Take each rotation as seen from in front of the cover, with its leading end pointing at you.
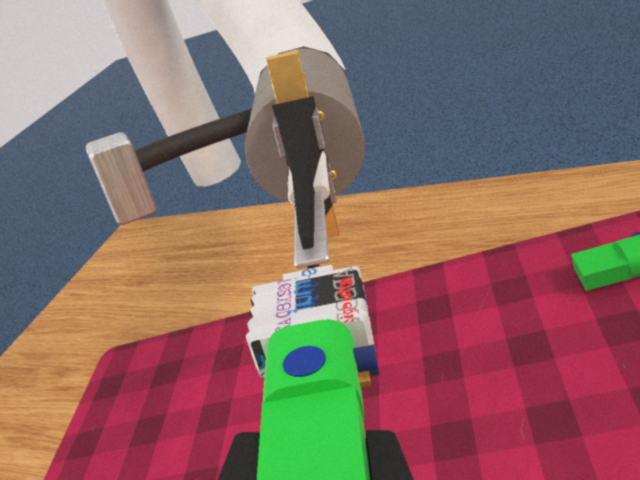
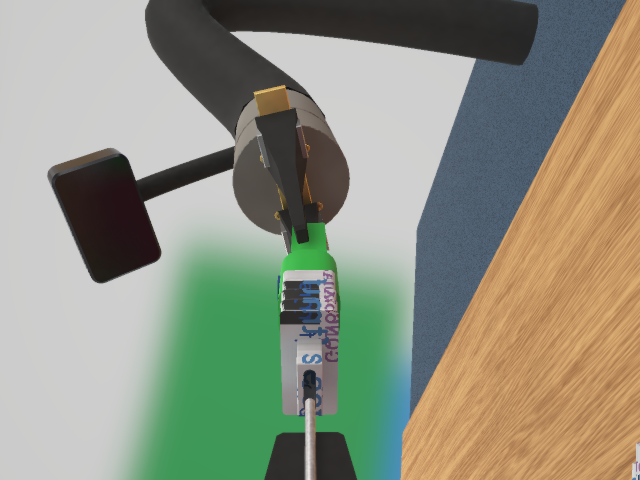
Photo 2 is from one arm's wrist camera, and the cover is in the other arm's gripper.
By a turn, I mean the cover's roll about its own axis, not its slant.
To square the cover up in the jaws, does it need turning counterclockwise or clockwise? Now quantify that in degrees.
counterclockwise, 12 degrees
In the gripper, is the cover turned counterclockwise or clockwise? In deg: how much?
clockwise, 12 degrees
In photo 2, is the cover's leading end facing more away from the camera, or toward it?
toward
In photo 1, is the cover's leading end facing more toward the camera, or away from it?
away
